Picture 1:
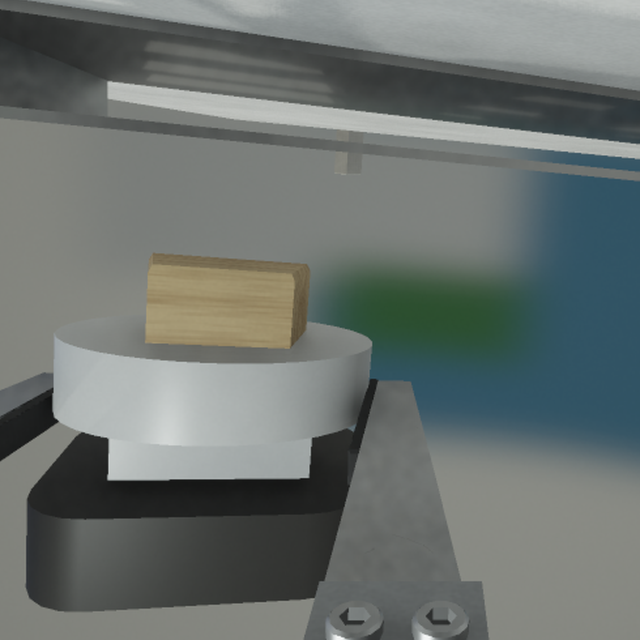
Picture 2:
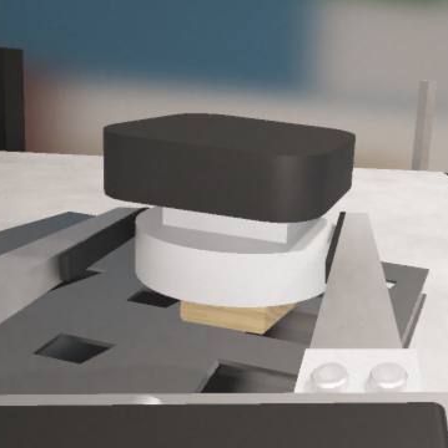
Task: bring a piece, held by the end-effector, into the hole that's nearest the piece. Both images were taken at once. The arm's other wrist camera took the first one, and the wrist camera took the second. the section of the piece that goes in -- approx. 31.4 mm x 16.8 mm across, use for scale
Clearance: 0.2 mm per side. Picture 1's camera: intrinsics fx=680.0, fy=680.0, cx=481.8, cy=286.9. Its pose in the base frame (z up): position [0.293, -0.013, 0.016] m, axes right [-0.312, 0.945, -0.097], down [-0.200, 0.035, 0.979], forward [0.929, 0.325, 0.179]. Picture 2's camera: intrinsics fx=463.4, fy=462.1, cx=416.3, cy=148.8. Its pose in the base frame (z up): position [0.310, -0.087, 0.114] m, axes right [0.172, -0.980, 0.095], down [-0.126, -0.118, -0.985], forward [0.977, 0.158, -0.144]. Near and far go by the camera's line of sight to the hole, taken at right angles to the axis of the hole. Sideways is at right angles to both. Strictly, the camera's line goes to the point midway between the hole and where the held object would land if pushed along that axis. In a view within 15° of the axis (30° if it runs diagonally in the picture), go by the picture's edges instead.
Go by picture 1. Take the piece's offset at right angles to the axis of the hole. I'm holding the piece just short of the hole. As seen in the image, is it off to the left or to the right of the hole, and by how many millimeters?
To the right, 5 mm
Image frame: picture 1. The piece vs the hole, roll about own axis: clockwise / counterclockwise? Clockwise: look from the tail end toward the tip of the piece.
Counterclockwise
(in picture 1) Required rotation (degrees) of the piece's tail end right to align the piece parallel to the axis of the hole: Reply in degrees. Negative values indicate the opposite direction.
1
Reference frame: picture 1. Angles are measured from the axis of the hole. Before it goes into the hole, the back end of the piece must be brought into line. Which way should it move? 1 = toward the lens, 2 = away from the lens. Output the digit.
2
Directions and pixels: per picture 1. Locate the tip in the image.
(228, 263)
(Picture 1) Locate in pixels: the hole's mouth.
(201, 137)
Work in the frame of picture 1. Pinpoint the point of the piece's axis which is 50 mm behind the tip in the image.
(215, 505)
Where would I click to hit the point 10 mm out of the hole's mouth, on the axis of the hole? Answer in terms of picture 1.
(200, 191)
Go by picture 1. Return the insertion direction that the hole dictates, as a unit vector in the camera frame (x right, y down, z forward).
[0.10, -0.98, -0.18]
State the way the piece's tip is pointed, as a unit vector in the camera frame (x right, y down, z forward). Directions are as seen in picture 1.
[0.11, -0.98, -0.14]
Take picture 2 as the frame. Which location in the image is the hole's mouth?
(249, 386)
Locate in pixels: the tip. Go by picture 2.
(236, 313)
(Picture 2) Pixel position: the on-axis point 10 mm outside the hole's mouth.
(250, 356)
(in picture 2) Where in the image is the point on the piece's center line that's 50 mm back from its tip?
(242, 153)
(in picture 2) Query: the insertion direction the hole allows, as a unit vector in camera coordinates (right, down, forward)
[-0.09, 0.99, 0.14]
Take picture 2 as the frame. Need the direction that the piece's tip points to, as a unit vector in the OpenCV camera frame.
[-0.11, 0.98, 0.18]
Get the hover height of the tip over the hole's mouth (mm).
23 mm
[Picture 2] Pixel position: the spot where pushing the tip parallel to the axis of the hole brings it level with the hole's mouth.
(233, 383)
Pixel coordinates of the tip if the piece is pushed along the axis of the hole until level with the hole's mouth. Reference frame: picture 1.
(232, 140)
